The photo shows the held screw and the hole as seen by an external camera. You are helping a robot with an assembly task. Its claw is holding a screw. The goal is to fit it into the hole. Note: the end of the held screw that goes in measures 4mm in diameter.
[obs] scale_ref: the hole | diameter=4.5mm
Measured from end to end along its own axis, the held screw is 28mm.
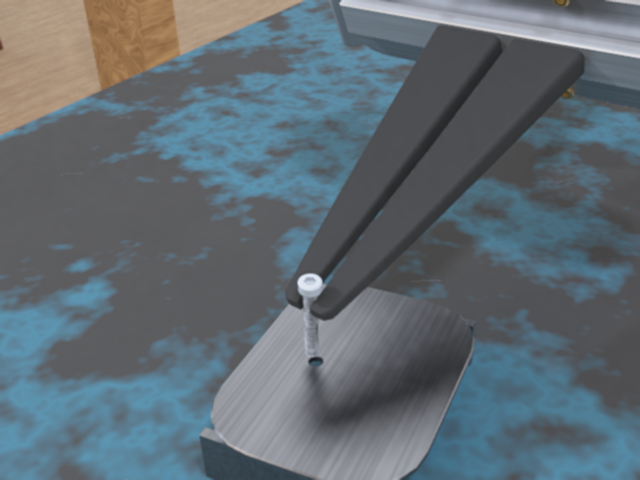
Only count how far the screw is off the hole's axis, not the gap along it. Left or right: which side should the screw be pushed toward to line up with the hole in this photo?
right
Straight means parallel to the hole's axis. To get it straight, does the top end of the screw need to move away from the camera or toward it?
Away
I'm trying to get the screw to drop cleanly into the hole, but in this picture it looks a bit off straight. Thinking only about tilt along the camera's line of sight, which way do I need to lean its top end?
Away from the camera
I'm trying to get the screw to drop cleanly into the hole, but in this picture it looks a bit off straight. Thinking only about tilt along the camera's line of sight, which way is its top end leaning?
Toward the camera
